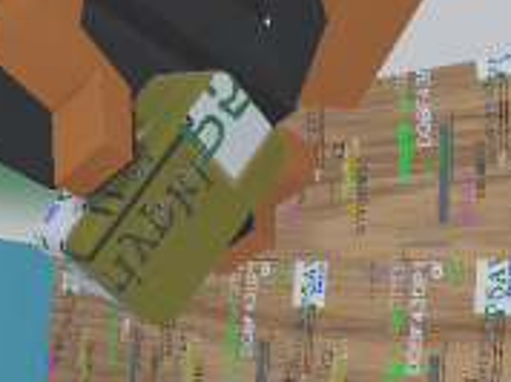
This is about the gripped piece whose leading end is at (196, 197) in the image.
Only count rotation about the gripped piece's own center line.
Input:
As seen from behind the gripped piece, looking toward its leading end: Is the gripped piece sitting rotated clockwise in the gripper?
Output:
No
